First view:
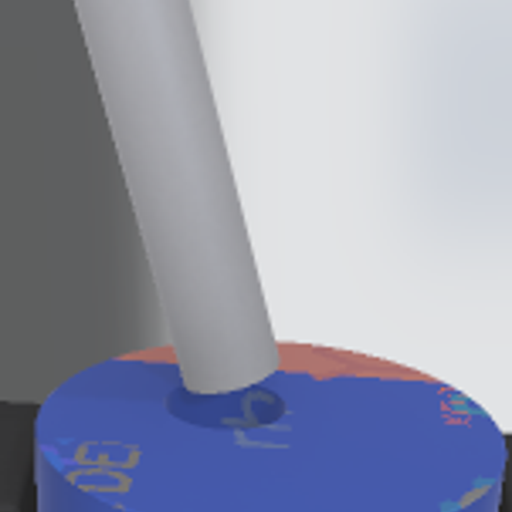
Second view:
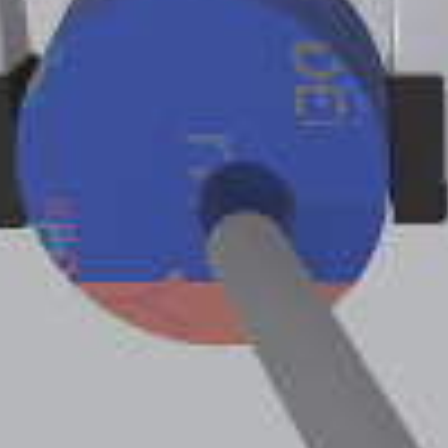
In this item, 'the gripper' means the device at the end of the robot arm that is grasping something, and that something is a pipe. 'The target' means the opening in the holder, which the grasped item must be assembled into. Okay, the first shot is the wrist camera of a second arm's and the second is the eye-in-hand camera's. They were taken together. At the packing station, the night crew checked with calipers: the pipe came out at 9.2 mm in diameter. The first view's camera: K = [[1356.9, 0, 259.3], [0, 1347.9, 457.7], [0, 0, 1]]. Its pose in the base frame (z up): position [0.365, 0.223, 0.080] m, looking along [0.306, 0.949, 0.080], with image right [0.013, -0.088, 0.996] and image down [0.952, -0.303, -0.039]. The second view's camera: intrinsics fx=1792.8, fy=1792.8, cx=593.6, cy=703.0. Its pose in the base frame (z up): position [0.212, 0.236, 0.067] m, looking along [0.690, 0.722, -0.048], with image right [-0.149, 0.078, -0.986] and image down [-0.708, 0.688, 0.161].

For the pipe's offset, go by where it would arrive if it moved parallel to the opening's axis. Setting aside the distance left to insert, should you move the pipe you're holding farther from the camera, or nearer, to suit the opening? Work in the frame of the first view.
Nearer
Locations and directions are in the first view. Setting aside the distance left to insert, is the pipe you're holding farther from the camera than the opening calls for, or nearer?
Farther
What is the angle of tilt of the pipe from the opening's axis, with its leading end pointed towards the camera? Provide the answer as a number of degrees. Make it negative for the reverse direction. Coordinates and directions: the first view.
-0.1
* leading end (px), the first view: (232, 371)
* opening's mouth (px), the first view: (225, 404)
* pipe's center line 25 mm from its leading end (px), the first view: (160, 107)
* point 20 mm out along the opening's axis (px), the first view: (235, 187)
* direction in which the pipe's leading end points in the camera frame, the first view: [0.23, 0.87, 0.43]
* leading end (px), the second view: (246, 250)
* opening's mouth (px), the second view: (246, 209)
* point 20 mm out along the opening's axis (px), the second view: (232, 283)
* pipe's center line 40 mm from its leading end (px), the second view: (336, 404)
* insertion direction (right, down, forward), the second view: [-0.08, -0.61, 0.79]
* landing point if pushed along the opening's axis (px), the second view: (247, 245)
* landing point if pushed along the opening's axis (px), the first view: (231, 385)
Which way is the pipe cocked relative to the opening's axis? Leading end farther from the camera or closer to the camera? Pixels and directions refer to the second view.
farther
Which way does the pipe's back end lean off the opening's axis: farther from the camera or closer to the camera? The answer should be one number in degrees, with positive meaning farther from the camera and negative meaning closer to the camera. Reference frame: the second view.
-5.0
